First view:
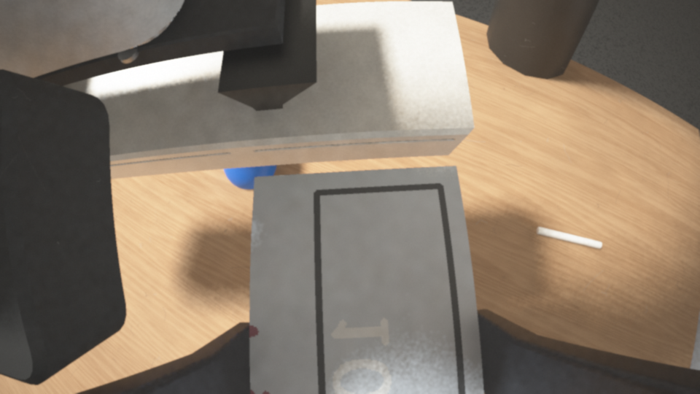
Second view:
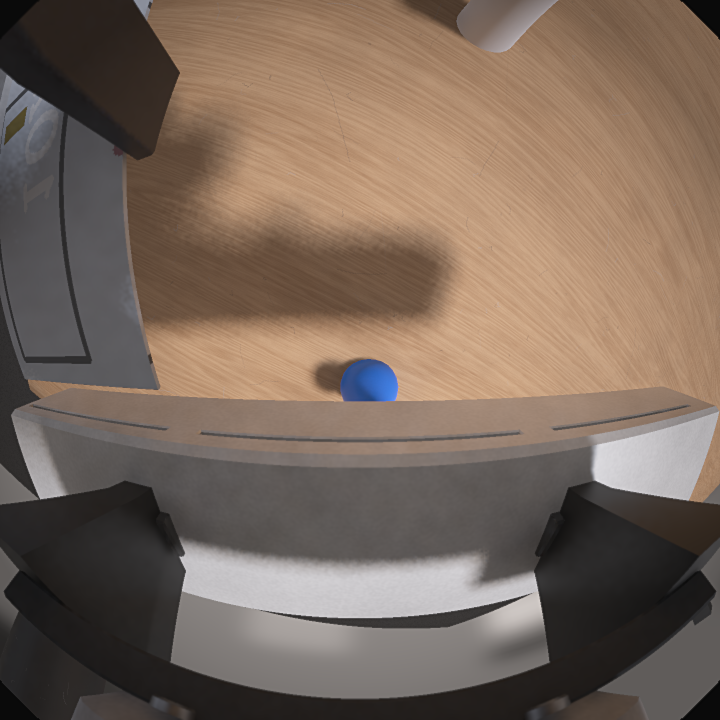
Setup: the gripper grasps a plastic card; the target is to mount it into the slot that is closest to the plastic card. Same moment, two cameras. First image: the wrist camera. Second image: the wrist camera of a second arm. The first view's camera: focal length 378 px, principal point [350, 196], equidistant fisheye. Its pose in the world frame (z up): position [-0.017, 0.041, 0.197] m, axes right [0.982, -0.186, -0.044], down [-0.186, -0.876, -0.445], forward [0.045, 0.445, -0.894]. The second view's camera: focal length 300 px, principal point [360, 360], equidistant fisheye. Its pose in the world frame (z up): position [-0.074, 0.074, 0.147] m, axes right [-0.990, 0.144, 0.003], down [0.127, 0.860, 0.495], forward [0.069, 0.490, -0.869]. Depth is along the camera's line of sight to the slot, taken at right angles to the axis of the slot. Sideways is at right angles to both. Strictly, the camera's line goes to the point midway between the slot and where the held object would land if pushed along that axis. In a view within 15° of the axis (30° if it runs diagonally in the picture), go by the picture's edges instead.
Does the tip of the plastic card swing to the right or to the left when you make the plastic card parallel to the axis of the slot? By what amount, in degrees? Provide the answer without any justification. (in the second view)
12.4 degrees left
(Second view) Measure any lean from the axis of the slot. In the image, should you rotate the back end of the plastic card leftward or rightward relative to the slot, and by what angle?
Rightward, 12.4°
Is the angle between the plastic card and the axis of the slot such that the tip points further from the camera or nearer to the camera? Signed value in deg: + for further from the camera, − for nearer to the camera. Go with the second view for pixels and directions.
8.7
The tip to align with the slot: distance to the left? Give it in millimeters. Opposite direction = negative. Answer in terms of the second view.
0
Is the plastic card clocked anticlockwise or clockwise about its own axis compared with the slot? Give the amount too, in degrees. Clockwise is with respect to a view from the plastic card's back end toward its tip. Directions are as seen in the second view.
0.0 degrees
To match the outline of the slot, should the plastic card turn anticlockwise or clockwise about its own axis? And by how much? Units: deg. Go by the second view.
0.0 degrees
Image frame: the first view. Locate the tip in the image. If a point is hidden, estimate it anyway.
[355, 171]
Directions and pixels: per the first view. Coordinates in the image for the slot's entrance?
[354, 144]
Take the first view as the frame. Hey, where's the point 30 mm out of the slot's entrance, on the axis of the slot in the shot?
[360, 258]
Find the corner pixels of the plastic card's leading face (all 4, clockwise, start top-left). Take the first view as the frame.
[259, 176], [451, 165], [450, 167], [260, 177]
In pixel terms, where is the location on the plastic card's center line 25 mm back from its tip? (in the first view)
[360, 265]
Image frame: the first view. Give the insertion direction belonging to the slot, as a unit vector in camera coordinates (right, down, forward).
[-0.05, -0.99, 0.13]
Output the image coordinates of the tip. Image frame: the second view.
[74, 383]
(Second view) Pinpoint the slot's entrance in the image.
[80, 415]
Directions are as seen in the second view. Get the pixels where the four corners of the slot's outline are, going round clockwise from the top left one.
[30, 406], [34, 404], [165, 426], [161, 429]
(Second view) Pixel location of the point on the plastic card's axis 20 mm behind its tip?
[47, 293]
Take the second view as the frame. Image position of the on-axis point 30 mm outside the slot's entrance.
[65, 277]
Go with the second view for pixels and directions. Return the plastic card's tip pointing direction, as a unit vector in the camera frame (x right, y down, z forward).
[0.00, 0.90, 0.43]
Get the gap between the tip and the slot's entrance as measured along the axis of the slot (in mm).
7
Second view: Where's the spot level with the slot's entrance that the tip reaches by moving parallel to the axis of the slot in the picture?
[80, 415]
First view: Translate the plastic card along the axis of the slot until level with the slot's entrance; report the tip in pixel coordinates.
[353, 144]
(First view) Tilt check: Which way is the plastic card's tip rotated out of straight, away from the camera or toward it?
The tip is rotated 15.1° away from the camera.
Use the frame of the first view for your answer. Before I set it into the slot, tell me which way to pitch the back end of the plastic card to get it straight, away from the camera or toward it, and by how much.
Away from the camera by 15.1°
